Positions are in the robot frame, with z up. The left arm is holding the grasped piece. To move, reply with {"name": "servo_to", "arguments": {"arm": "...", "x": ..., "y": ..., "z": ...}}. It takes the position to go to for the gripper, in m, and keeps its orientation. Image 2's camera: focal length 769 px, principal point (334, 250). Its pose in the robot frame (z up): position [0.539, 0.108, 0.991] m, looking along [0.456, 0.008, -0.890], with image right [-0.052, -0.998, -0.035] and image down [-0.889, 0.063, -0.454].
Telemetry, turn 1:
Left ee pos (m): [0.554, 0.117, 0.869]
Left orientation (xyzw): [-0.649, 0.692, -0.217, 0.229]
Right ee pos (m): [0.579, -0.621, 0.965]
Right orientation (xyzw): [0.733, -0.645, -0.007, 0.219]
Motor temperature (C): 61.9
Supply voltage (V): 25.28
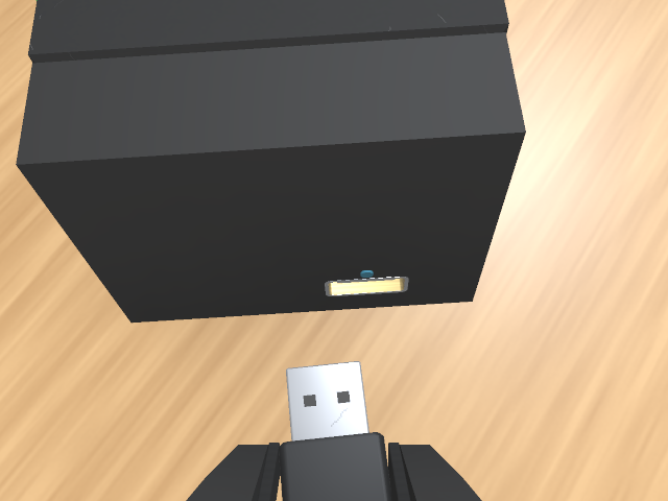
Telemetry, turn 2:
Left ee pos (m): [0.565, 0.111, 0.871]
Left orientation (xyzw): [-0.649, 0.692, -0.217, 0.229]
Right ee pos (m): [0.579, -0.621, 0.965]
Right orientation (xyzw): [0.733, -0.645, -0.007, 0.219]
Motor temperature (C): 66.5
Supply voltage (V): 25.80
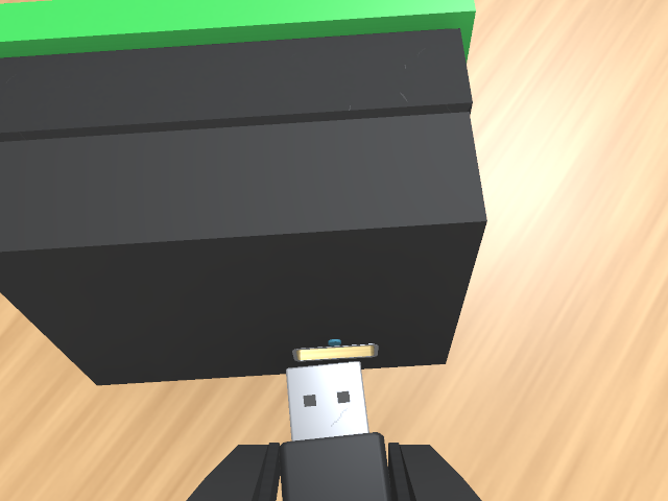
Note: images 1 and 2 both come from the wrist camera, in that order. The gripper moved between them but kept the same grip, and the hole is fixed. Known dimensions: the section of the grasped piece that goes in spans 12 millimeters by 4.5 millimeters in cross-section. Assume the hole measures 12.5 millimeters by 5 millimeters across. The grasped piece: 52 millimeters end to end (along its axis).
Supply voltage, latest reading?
25.80 V

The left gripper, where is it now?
[0.565, 0.111, 0.871]

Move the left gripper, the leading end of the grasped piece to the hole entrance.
{"name": "servo_to", "arguments": {"arm": "left", "x": 0.567, "y": 0.109, "z": 0.872}}
